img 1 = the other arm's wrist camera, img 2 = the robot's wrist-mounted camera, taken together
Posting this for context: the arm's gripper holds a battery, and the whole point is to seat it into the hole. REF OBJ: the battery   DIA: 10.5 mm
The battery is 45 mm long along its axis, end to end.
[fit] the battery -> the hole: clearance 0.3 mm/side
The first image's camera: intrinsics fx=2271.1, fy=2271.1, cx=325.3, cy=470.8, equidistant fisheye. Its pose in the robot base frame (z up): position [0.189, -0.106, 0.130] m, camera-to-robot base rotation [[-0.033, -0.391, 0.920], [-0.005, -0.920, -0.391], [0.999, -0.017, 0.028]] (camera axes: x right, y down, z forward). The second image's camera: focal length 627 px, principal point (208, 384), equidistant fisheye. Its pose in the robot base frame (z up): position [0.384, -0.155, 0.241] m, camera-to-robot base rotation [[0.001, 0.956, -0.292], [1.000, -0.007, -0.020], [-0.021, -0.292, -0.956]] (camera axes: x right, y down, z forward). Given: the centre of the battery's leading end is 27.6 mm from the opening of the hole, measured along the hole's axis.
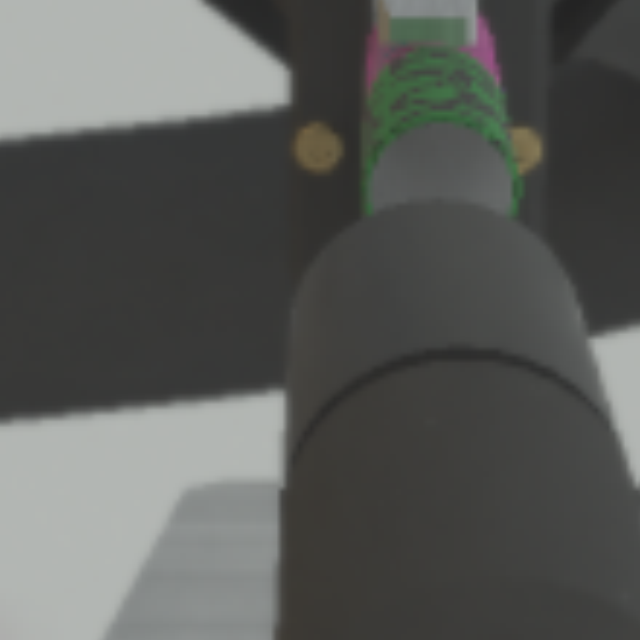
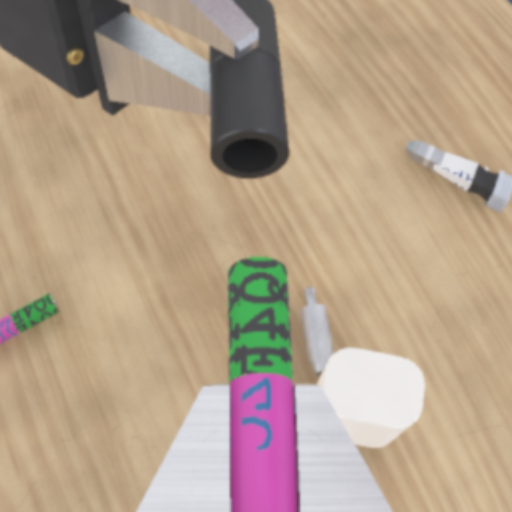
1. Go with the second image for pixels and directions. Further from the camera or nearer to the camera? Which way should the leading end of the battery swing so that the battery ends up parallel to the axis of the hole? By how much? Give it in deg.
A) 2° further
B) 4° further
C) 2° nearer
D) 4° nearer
C
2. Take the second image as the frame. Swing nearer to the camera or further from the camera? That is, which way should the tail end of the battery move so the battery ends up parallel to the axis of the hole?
further
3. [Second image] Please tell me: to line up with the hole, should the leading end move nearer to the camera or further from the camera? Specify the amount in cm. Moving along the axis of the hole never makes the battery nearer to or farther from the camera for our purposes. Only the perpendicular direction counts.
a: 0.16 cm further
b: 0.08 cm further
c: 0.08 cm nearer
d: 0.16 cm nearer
a
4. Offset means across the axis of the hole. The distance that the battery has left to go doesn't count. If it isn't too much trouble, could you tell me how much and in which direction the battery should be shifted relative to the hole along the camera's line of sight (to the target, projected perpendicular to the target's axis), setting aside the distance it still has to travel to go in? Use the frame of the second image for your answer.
1.6 mm away from the camera
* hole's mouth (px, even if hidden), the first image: (434, 337)
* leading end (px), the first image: (441, 191)
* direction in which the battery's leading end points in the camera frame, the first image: [-0.03, 0.39, -0.92]
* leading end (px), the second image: (257, 270)
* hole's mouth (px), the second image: (249, 156)
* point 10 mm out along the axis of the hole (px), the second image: (251, 195)
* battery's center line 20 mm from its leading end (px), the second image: (260, 376)
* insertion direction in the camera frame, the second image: [0.00, -0.95, 0.32]
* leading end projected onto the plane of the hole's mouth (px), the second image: (252, 150)
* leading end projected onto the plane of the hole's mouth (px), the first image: (465, 331)
